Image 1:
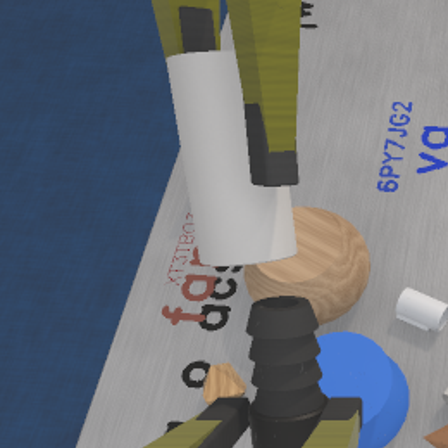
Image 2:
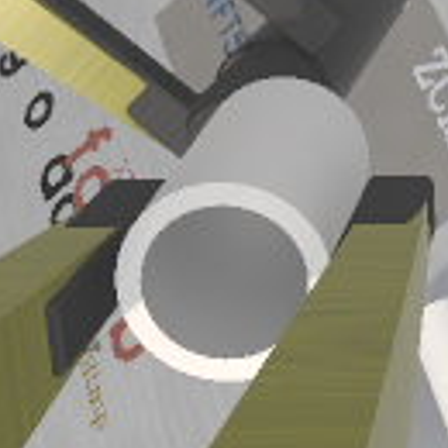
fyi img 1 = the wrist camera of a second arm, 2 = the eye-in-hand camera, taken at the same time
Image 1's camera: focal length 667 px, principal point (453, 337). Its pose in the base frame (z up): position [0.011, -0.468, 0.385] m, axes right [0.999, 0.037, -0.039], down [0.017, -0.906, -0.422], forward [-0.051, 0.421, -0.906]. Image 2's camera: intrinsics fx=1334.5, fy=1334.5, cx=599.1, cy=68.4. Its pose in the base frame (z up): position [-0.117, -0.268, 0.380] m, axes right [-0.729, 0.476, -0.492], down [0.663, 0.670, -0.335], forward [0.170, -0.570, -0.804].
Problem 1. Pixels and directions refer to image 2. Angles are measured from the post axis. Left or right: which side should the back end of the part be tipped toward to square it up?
Left

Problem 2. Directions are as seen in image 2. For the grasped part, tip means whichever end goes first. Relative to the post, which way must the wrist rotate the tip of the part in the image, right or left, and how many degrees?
Right, 4 degrees

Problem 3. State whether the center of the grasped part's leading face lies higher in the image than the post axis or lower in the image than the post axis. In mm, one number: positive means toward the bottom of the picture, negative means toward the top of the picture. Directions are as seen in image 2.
-1.7

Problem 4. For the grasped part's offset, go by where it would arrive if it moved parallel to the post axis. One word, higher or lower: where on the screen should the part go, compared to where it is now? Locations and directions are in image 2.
lower

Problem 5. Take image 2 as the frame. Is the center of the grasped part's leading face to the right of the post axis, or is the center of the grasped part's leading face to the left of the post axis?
right

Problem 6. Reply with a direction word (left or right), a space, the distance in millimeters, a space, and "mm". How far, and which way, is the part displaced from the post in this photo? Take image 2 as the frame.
right 10.1 mm

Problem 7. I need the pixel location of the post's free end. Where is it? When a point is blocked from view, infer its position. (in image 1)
(280, 303)

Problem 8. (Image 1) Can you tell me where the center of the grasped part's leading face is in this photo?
(249, 257)

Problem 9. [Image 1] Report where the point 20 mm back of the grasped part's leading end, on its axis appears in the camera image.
(237, 171)

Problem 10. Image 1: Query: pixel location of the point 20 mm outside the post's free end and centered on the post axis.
(273, 217)

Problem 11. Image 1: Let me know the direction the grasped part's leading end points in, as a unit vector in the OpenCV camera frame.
[0.06, 0.96, 0.28]

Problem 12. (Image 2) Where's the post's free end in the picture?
(232, 146)

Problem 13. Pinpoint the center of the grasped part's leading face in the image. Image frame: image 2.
(286, 155)

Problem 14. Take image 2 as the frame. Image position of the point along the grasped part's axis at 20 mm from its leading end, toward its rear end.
(262, 205)

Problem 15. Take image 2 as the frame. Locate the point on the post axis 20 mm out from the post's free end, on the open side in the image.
(192, 193)

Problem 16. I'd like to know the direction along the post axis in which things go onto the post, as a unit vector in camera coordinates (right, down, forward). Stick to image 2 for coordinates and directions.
[0.00, -0.25, 0.97]

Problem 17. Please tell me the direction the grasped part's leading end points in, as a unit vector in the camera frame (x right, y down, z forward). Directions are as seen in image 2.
[-0.08, -0.24, 0.97]

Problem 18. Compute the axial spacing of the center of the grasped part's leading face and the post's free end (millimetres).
9.5

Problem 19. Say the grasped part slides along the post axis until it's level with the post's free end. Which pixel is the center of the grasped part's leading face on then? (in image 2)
(301, 135)

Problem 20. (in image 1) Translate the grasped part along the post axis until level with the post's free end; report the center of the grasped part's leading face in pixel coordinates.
(253, 296)
